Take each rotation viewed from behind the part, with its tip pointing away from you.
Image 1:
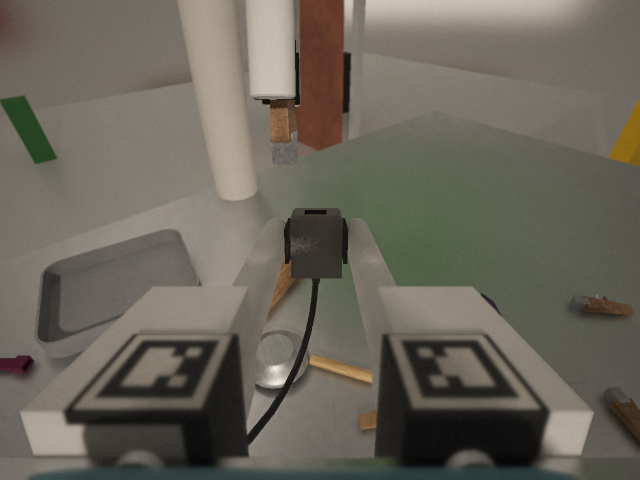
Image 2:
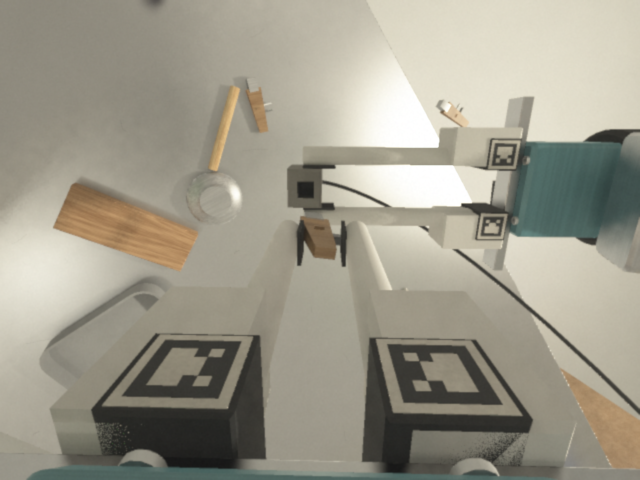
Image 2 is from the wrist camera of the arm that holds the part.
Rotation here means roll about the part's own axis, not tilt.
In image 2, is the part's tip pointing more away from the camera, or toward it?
away
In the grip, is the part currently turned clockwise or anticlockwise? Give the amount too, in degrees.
clockwise, 9°
